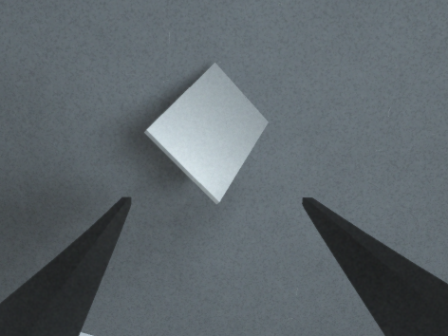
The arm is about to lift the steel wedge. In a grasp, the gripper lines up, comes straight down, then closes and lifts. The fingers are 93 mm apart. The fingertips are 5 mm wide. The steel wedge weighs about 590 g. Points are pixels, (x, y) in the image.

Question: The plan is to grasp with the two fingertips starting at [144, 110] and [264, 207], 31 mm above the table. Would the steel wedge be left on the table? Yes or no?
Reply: No
